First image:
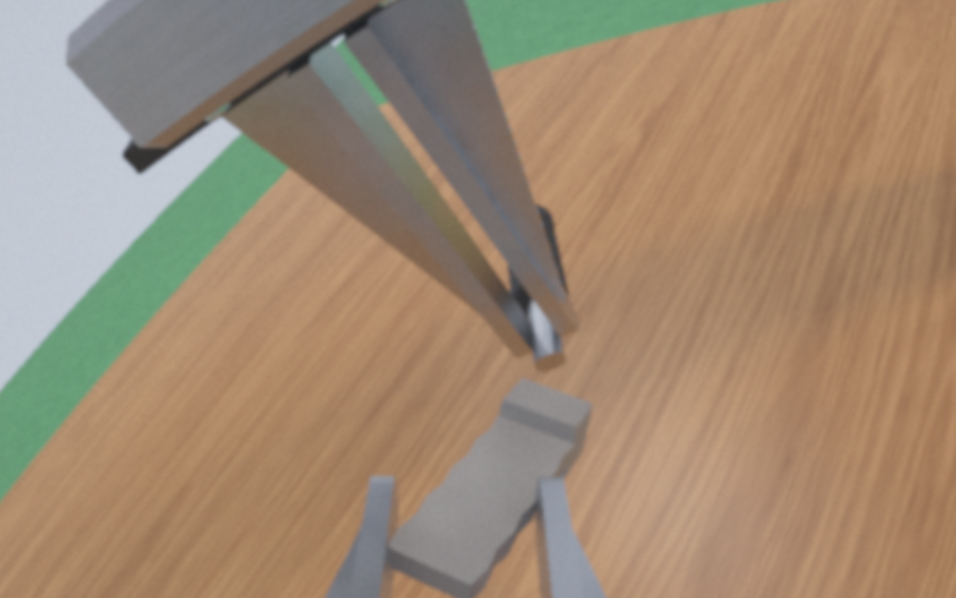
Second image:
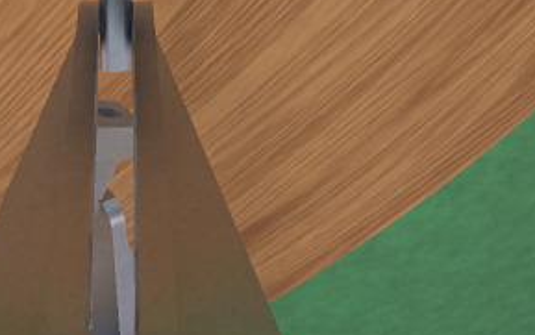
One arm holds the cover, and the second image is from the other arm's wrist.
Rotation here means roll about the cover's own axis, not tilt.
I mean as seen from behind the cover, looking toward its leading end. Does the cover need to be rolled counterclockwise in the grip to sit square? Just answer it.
yes

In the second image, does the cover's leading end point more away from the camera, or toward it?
toward

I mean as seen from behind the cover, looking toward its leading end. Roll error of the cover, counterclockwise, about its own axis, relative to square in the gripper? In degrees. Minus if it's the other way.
-6

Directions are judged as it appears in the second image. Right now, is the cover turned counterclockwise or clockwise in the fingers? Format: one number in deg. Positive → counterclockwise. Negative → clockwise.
6

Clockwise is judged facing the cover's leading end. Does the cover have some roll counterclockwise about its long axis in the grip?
yes
